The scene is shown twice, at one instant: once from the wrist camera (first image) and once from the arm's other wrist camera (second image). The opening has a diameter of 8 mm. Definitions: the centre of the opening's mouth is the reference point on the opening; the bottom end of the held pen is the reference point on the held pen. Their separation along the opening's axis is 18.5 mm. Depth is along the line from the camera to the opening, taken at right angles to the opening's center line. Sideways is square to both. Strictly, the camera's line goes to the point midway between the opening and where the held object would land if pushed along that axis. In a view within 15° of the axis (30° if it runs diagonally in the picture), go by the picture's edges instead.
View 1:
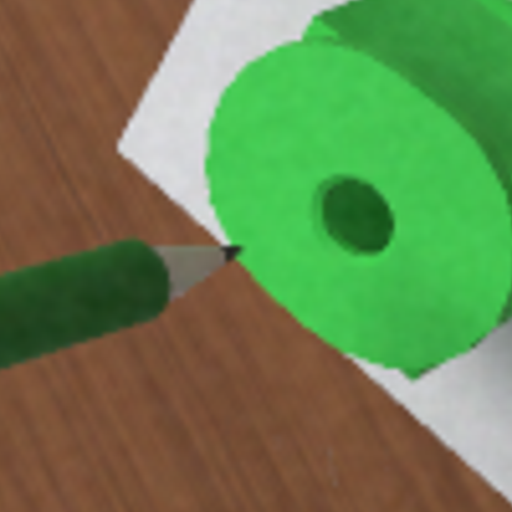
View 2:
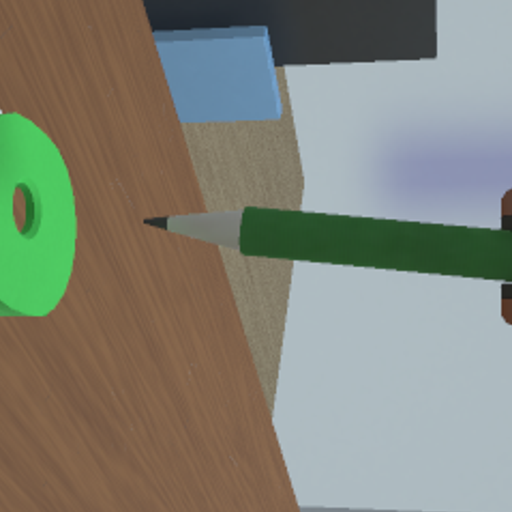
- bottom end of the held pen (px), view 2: [144, 221]
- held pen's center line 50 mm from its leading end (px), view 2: [473, 252]
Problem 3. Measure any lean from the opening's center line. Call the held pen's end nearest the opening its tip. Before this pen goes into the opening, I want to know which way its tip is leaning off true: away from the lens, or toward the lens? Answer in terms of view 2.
Toward the lens
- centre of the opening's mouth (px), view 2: [27, 208]
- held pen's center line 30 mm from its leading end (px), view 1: [30, 312]
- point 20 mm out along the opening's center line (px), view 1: [238, 281]
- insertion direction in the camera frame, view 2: [-0.98, 0.00, 0.18]
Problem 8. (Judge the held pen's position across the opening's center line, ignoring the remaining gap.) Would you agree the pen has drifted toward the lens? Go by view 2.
No
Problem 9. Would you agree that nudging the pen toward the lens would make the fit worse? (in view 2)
No
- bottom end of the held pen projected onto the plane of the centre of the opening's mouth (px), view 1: [345, 195]
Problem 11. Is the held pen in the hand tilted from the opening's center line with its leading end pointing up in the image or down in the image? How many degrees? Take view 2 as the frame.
up, 6°
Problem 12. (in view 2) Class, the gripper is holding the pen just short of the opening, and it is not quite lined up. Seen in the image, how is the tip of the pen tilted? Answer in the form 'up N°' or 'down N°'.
up 6°
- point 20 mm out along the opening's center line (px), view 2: [150, 206]
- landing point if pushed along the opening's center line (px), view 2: [32, 222]
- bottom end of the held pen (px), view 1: [240, 249]
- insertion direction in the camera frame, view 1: [0.72, -0.21, 0.67]
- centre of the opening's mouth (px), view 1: [352, 220]
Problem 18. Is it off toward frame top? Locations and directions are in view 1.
Yes
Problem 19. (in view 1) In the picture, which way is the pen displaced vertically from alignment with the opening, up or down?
Up
